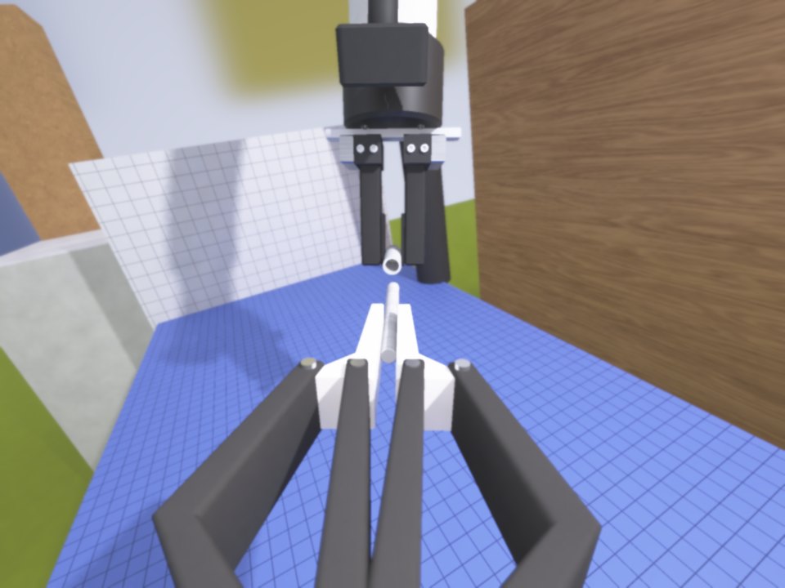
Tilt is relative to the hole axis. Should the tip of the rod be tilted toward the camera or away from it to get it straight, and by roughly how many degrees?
Away from the camera, 2.2°

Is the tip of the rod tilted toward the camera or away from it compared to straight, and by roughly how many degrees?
Toward the camera, 2.2°

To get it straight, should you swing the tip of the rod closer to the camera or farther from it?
farther

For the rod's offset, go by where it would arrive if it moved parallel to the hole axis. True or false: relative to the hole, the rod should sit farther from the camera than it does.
False

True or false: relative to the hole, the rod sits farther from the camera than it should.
True

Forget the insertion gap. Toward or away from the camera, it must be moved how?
Toward the camera

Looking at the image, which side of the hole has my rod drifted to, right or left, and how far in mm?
Right, 2 mm
